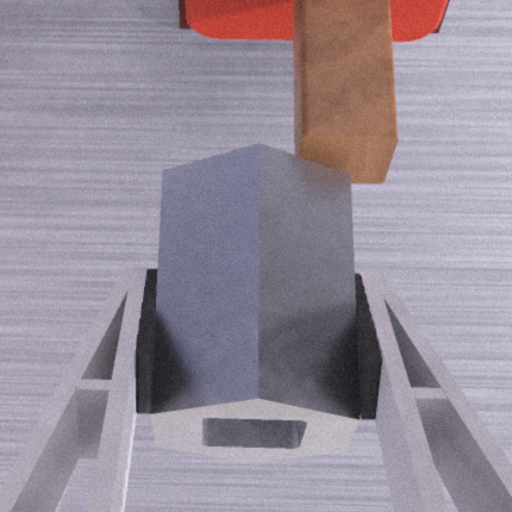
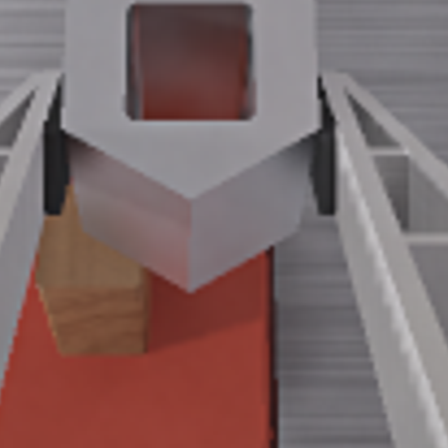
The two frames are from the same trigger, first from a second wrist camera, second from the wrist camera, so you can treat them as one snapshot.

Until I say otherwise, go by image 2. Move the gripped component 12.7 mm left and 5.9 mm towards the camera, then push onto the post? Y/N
Yes. It's already straight, so go ahead.
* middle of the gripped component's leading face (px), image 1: (253, 197)
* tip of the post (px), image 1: (344, 160)
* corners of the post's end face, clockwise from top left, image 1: (302, 135), (399, 136), (383, 184), (294, 182)
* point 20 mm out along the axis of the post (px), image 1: (349, 295)
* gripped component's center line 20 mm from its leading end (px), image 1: (253, 327)
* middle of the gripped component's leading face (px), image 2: (190, 173)
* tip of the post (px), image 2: (90, 235)
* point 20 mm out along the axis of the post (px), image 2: (79, 179)
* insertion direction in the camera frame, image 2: [0.00, 0.48, 0.88]
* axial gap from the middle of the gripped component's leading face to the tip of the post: 2.1 mm
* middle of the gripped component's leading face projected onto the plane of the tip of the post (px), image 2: (190, 179)
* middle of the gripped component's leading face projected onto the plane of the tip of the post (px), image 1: (253, 184)

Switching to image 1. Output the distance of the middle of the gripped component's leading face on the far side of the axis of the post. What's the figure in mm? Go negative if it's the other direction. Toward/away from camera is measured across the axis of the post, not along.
5.9

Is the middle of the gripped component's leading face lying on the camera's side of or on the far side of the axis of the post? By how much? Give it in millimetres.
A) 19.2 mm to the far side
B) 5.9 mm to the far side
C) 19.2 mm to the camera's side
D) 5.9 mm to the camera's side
B

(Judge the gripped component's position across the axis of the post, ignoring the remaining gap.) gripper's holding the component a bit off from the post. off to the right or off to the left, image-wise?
to the left

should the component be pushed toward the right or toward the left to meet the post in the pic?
toward the right
